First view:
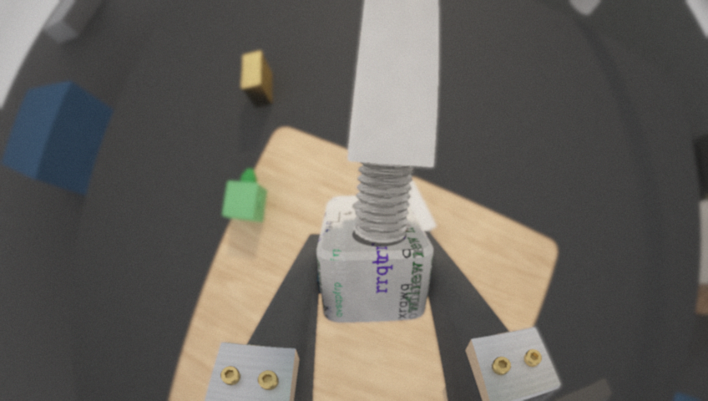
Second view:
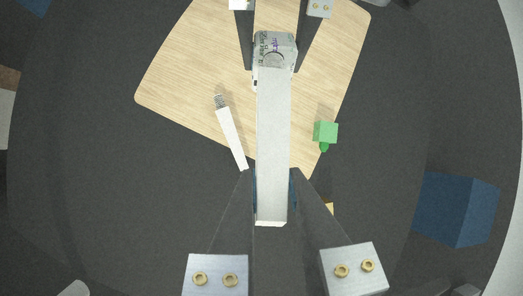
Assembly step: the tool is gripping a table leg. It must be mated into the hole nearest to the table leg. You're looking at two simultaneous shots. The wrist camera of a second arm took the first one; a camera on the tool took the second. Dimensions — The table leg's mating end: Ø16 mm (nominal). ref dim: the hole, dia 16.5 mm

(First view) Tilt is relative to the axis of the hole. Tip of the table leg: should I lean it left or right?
Right.
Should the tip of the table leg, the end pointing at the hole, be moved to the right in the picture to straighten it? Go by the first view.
Yes
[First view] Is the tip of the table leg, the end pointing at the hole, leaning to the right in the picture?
No
